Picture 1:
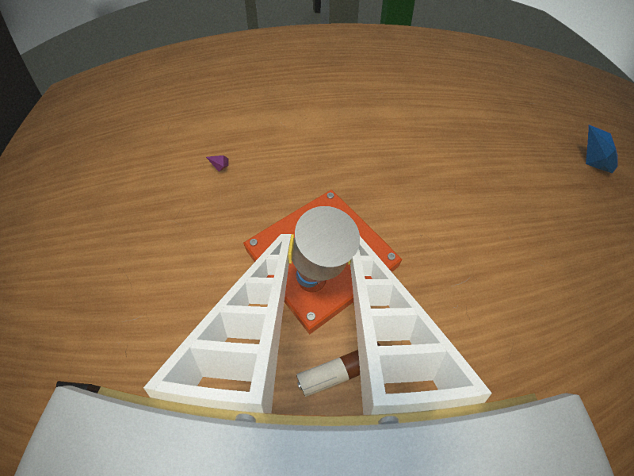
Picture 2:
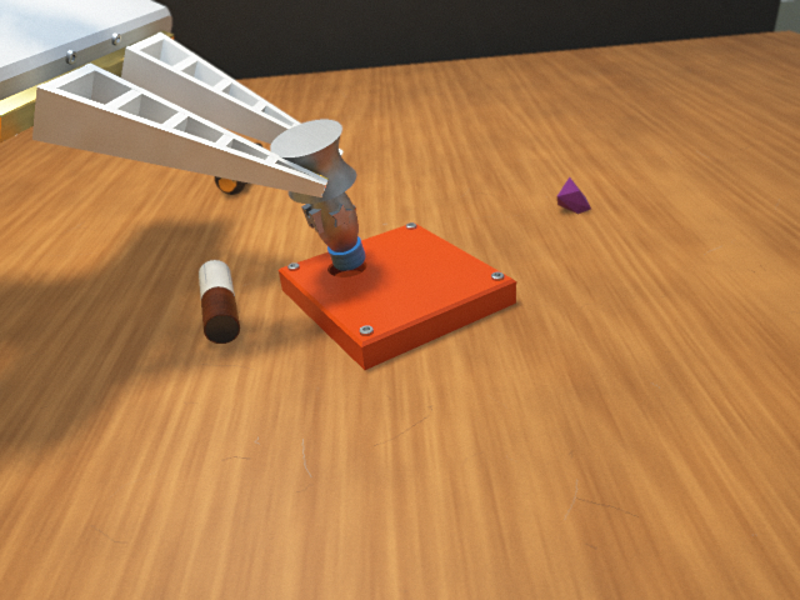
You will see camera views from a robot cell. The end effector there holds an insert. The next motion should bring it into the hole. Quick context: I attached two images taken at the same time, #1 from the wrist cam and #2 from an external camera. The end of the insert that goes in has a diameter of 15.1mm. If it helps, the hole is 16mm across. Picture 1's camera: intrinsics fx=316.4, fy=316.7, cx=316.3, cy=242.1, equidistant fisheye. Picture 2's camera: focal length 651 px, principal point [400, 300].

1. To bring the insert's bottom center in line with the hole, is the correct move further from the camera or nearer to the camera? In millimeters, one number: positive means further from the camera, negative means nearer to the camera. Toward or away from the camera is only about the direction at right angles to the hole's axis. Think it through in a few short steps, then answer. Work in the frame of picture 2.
Picture 2: bottom at [349, 260], hole at [347, 267]
Picture 1: bottom at [308, 275], hole at [312, 279]
Let g be the gap along the axis, d the offset away from picture 2's camera, and s the offset to the right in picture 2
s ≈ 1.5 mm
In picture 2 it looks 3.0 mm out along the axis: 0.88 g + 0.47 d = 3.0
In picture 1 it looks -2.3 mm across the axis (right is positive): -0.99 d - 0.17 s = -2.3
Solving: g = 2.3 mm, d = 2.1 mm
Final answer: -2.1

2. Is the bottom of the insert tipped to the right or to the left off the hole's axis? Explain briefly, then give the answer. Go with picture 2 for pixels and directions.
Bottom at [349, 260]
50 mm back along its center line: [314, 161]
If it were straight, that would be at [335, 150]
The difference has a component of 21.9 px to the left
At about 2.52 px/mm, that's 21.9 / 2.52 = 8.7 mm
Its back end leans asin(8.7 / 50) = 10° that way, so its bottom points to the right
Final answer: Right

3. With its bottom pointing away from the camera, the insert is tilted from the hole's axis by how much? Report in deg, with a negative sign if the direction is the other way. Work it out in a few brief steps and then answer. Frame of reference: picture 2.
If it were straight, the insert would be seen about 63° from end-on
It's seen about 55° from end-on
Its back end leans 63 - 55 = 8° nearer to the camera, so its bottom points further from the camera
Final answer: 8

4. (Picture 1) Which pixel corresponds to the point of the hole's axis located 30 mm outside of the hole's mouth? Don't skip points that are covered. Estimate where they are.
[311, 255]

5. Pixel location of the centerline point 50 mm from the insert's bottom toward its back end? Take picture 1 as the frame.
[323, 244]

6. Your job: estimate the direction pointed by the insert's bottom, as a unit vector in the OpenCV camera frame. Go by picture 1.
[-0.17, 0.39, 0.91]

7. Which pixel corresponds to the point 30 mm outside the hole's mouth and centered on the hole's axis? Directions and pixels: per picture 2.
[338, 204]

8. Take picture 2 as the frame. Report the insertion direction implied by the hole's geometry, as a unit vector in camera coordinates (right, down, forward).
[0.08, 0.85, 0.52]

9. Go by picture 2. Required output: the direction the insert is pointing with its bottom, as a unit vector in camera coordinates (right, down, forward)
[0.23, 0.74, 0.64]

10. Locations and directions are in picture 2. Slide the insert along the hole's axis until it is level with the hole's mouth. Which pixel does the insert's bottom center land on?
[350, 264]

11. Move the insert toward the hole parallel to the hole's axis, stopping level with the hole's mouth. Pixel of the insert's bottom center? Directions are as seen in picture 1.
[308, 277]
